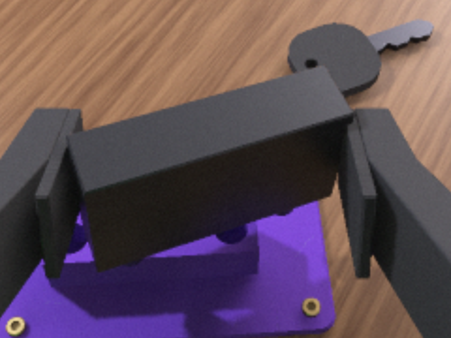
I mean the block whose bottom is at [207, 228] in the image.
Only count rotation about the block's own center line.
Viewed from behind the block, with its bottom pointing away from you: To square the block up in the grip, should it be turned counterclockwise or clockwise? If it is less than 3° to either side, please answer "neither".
clockwise
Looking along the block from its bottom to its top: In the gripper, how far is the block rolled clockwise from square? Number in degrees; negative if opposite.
+22
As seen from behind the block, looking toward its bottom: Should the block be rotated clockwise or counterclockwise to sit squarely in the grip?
clockwise
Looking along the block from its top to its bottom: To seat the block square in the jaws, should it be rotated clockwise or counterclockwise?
clockwise
